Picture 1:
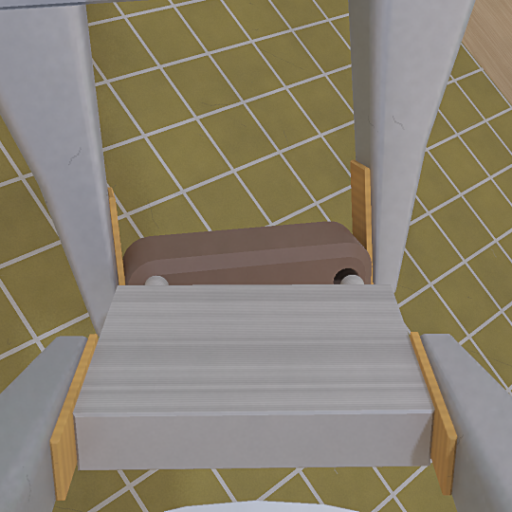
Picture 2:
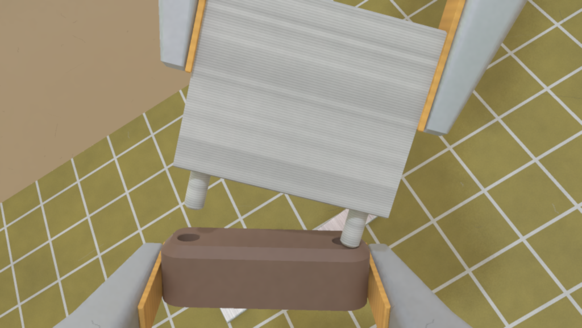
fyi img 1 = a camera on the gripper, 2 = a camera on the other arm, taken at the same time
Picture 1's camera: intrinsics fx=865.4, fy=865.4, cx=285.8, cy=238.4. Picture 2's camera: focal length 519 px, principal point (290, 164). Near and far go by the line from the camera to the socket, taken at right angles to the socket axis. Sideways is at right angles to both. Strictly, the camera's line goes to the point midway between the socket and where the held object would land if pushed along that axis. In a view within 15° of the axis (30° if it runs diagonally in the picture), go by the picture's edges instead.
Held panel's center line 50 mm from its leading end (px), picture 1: (255, 417)
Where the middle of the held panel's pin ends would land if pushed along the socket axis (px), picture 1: (249, 275)
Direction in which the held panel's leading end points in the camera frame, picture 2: [-0.25, 0.94, 0.24]
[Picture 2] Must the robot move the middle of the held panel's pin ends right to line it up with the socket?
No
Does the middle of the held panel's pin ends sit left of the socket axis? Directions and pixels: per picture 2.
No
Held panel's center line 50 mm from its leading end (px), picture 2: (322, 30)
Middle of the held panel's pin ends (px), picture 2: (271, 225)
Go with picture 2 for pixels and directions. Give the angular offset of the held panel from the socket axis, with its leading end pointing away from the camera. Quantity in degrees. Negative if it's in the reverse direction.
1
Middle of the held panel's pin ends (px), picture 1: (254, 285)
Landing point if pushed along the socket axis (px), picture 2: (271, 244)
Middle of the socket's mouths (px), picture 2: (266, 238)
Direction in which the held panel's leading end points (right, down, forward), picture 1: [-0.04, -0.37, 0.93]
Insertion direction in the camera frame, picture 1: [-0.26, -0.37, 0.89]
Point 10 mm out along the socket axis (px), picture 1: (267, 310)
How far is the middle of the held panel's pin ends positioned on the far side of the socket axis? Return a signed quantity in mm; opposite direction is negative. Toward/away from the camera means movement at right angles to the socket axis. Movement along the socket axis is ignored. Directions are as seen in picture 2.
-3.8
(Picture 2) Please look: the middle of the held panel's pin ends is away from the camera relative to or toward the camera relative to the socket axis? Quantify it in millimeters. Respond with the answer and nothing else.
Toward, 3.8 mm
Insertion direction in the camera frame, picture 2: [-0.03, 0.97, 0.24]
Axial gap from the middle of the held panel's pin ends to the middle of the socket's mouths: 5.1 mm
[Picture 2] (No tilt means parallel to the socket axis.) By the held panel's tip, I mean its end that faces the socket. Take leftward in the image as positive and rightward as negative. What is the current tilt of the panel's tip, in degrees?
13°
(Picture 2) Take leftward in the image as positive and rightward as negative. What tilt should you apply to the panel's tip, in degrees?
-13°
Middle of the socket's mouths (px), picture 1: (256, 289)
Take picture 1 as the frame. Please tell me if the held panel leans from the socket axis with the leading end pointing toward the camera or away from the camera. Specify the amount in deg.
Away, 6°
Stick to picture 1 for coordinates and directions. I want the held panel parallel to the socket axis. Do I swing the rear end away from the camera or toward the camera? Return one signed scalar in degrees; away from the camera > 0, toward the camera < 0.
6
